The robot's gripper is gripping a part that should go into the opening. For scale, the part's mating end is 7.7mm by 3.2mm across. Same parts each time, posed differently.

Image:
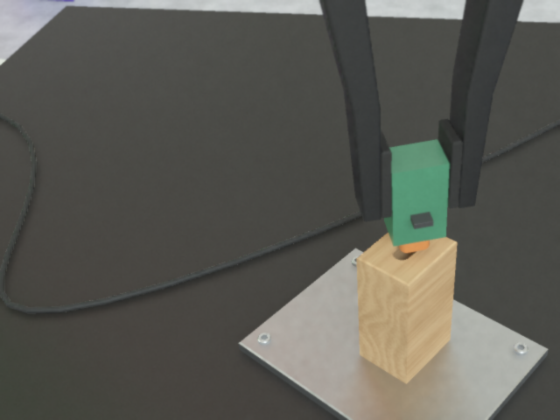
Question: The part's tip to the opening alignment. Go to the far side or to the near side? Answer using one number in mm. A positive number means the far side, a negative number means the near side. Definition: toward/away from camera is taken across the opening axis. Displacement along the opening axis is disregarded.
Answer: 0.2

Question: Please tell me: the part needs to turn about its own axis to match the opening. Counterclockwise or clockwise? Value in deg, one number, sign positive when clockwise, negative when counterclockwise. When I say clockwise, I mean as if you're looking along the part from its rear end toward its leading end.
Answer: -39

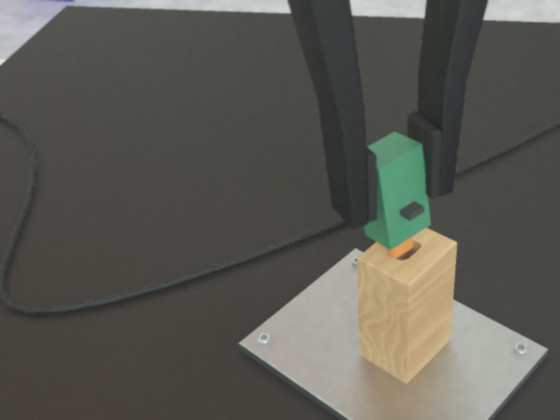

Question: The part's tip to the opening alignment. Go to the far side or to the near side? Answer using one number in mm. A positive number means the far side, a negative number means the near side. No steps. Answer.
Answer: 3.6

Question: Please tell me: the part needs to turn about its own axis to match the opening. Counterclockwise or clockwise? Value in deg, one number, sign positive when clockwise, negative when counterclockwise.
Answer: -11

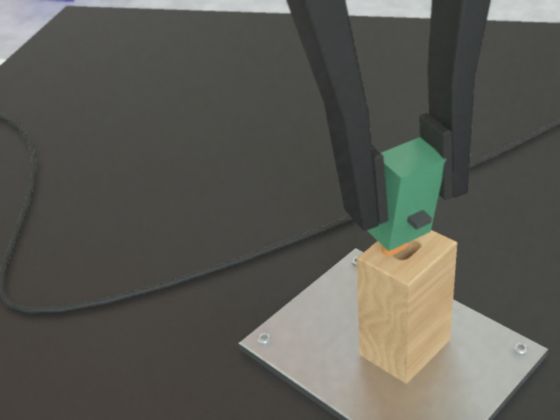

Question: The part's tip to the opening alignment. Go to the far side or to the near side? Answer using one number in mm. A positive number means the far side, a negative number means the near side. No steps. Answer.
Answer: 2.1

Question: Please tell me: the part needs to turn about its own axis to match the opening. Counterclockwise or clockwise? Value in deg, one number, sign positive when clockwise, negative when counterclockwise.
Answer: -14

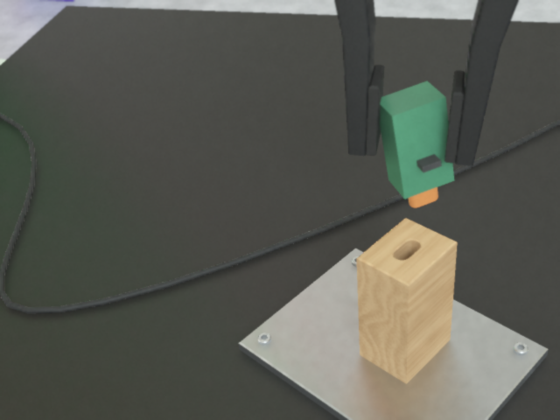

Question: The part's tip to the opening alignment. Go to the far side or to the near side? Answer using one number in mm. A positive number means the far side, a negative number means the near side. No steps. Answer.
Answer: -4.4

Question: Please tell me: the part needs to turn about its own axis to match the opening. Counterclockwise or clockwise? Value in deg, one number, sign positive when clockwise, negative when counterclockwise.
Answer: -28

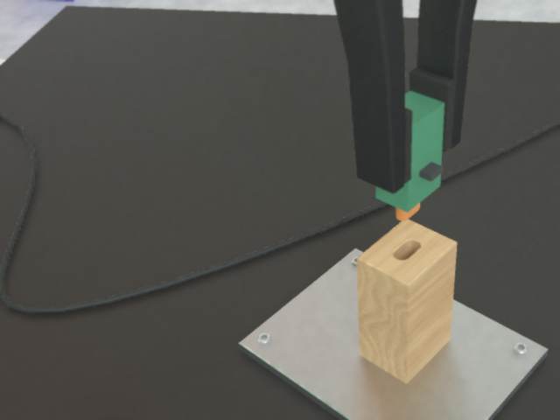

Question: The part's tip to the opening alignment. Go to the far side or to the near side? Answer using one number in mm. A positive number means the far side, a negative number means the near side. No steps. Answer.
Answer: 0.0

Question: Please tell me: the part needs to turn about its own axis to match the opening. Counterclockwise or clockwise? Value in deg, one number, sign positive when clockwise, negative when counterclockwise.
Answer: 0

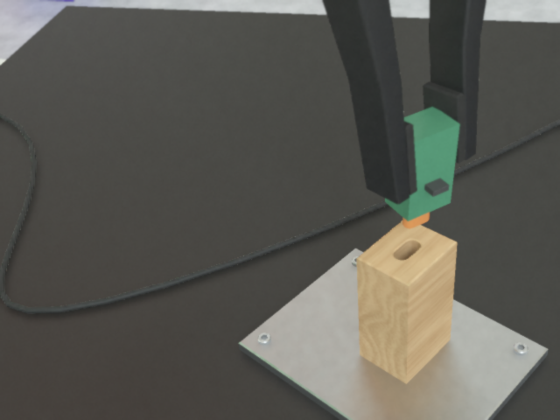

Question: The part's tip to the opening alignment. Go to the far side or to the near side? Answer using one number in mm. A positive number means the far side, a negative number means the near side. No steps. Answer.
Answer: -3.9

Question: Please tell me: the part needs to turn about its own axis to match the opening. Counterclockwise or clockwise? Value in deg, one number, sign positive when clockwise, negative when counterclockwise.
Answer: -16

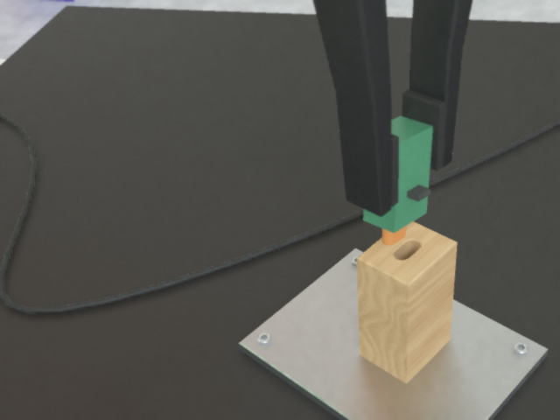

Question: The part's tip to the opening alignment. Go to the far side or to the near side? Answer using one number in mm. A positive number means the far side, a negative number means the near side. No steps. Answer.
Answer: 2.8

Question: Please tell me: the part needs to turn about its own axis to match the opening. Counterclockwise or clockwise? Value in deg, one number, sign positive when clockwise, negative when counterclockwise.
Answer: 0

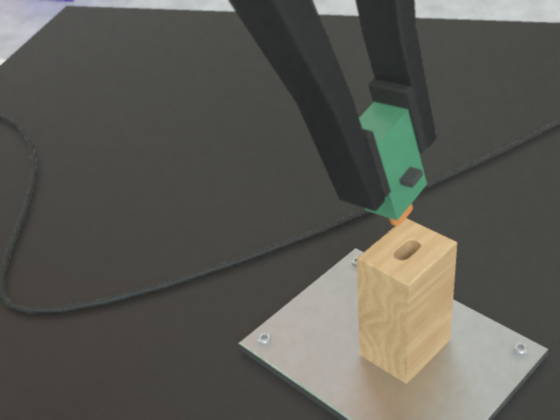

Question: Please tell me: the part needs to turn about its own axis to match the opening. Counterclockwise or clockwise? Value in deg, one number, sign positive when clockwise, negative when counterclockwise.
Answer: 3
